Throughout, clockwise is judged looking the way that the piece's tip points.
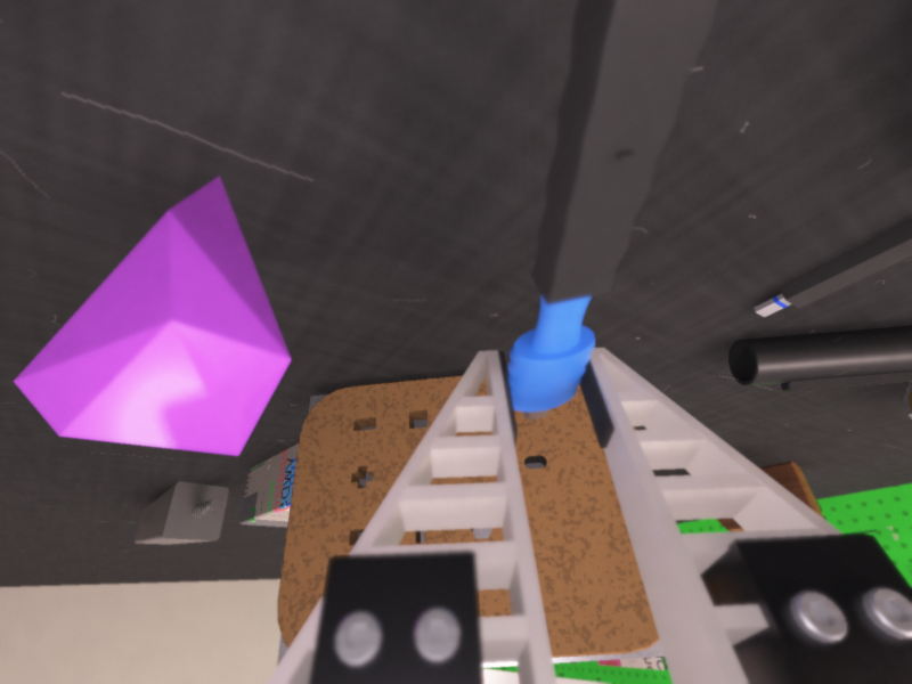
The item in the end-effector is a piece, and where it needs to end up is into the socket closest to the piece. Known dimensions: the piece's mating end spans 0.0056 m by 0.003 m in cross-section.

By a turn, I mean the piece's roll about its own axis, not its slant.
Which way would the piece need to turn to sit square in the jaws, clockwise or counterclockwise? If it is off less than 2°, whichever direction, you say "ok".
Clockwise
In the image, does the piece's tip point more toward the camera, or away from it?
Away
